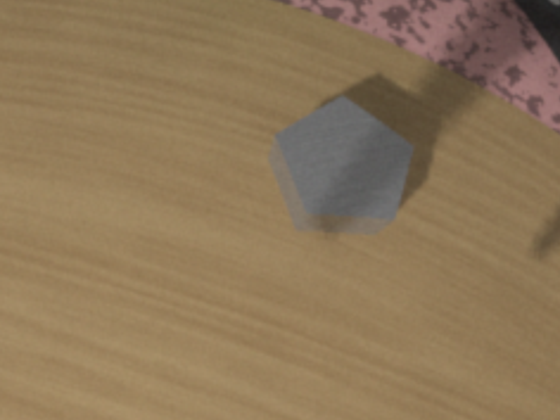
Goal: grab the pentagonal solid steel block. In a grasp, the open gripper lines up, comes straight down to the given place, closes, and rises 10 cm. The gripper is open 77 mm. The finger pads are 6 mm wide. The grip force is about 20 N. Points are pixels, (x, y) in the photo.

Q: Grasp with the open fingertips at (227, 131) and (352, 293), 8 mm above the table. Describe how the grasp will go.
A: It slips out as the fingers close.
